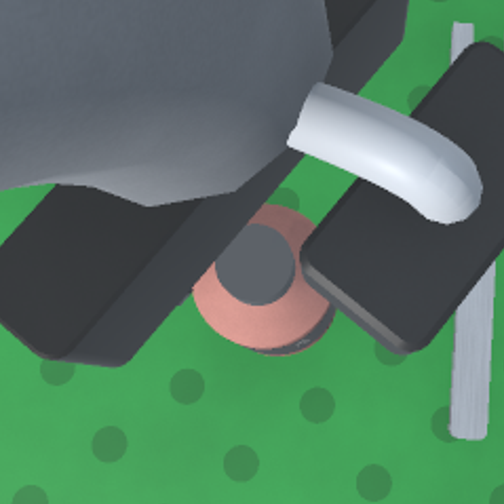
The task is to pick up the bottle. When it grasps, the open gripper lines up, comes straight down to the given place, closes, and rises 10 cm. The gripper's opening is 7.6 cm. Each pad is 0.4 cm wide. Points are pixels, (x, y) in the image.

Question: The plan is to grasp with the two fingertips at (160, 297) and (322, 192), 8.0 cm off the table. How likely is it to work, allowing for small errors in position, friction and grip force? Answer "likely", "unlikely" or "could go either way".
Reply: could go either way
